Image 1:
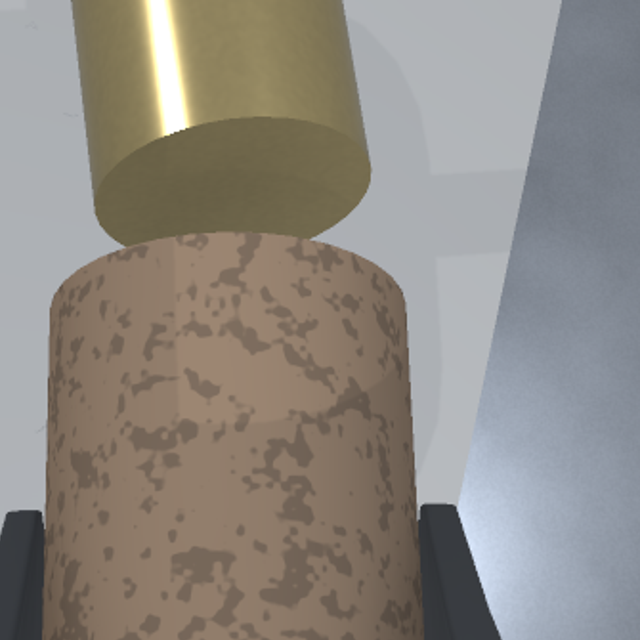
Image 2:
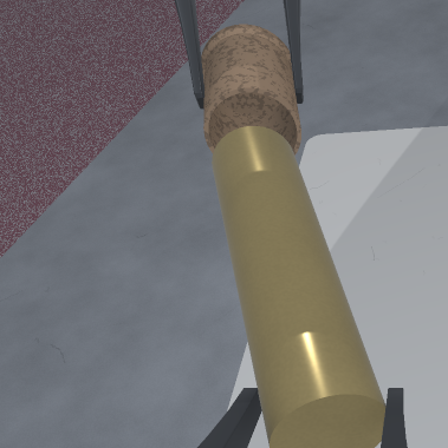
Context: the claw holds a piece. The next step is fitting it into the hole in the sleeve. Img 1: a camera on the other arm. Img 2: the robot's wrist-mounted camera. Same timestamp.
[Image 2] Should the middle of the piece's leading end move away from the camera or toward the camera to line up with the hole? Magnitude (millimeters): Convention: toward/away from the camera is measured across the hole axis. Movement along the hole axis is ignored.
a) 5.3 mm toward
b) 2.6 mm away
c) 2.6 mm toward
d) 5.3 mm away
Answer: c
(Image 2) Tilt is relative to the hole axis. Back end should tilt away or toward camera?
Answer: away
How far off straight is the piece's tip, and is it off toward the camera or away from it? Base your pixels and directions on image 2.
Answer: 2°, away from the camera
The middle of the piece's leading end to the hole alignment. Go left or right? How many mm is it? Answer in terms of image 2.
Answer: Right, 0.4 mm
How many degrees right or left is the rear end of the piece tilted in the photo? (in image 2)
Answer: 6° right.
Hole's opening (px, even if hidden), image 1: (227, 319)
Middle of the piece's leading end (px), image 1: (233, 196)
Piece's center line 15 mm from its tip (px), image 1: (212, 46)
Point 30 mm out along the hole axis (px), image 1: (222, 7)
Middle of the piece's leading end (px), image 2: (254, 164)
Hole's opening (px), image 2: (253, 133)
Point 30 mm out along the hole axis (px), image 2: (257, 190)
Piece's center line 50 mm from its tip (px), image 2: (284, 269)
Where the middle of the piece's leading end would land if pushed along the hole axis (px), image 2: (252, 141)
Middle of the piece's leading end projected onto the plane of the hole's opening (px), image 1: (235, 332)
